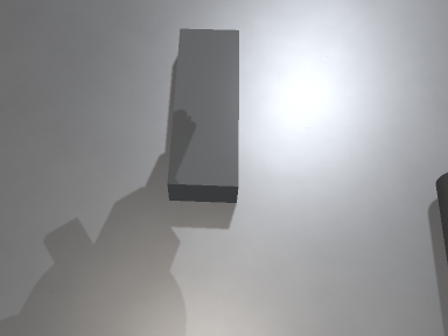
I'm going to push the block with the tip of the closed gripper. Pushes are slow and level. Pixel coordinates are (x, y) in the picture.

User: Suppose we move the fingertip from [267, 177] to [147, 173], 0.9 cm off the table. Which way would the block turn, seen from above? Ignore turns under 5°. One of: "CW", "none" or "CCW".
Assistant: CW
